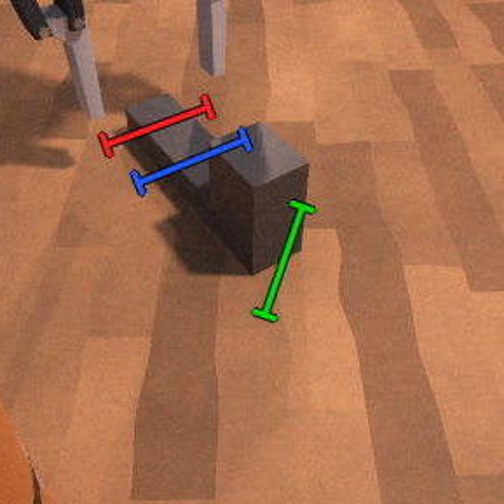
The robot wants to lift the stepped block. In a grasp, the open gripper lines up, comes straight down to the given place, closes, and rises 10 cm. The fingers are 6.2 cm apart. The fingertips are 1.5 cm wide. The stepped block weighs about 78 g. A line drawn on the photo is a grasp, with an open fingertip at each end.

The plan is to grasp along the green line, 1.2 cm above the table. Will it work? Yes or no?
No
